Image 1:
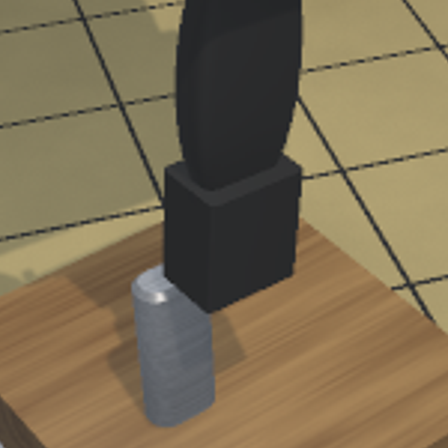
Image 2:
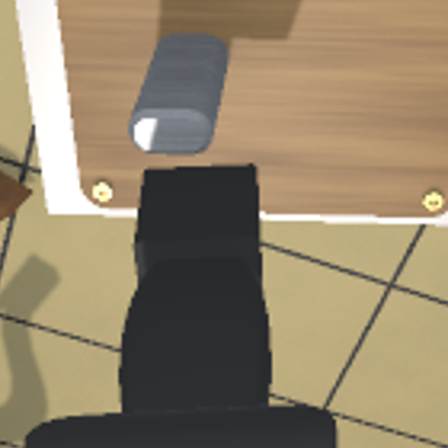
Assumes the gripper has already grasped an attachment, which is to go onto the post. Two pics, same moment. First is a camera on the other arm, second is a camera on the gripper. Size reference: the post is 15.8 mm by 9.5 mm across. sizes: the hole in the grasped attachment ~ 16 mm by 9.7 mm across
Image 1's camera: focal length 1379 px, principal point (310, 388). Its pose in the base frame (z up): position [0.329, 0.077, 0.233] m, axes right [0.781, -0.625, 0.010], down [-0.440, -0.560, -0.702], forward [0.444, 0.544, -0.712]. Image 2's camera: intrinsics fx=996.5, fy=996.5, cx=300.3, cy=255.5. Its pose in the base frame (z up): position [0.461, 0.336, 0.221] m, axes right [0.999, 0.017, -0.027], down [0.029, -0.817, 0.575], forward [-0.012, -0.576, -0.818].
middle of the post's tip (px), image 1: (169, 274)
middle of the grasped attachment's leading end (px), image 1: (228, 275)
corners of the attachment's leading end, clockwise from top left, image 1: (160, 275), (247, 237), (296, 275), (208, 316)
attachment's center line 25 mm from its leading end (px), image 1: (234, 162)
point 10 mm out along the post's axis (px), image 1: (166, 233)
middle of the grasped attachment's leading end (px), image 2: (203, 199)
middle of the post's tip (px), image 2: (169, 135)
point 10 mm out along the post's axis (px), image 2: (162, 162)
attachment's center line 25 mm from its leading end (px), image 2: (199, 280)
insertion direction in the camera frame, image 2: [0.03, -0.58, 0.82]
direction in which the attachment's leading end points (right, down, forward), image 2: [-0.06, -0.58, 0.81]
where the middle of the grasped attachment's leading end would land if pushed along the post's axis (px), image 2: (205, 188)
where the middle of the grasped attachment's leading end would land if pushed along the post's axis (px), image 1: (229, 291)
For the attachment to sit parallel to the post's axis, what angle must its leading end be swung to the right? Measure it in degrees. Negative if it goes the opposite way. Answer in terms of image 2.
+5
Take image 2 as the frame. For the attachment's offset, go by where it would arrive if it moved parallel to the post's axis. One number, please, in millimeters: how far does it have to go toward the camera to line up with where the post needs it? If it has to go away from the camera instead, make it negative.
+9 mm
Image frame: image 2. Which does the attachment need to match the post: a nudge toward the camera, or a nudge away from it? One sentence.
It needs a nudge toward the camera.
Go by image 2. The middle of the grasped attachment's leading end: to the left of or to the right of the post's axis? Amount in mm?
right, 9 mm
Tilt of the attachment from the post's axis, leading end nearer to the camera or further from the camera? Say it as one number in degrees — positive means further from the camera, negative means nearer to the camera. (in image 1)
-2
